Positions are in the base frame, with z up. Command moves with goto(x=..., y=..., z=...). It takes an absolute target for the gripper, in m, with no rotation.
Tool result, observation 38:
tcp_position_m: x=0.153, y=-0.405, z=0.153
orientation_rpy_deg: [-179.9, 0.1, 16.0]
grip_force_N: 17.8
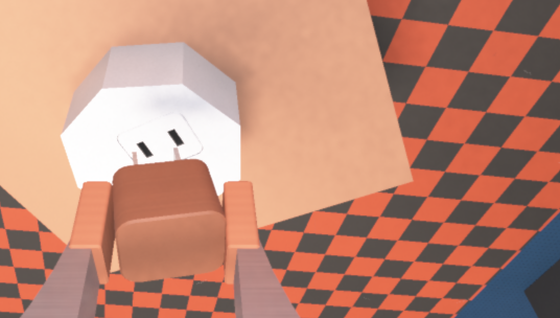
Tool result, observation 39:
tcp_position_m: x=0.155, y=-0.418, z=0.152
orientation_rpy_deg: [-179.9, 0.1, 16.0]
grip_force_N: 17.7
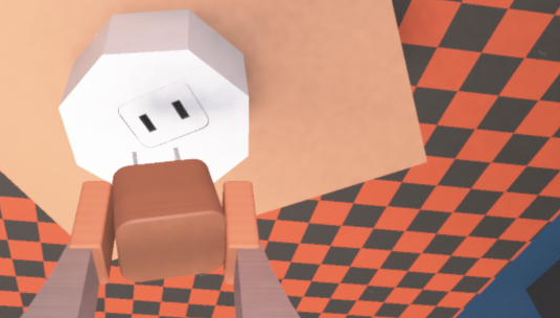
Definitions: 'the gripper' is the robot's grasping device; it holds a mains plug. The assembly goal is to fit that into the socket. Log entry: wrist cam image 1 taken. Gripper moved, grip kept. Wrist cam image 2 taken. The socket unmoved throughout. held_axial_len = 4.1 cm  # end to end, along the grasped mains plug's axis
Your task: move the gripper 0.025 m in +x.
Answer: goto(x=0.180, y=-0.418, z=0.152)

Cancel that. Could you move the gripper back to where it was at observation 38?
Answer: goto(x=0.153, y=-0.405, z=0.153)

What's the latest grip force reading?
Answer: 17.7 N
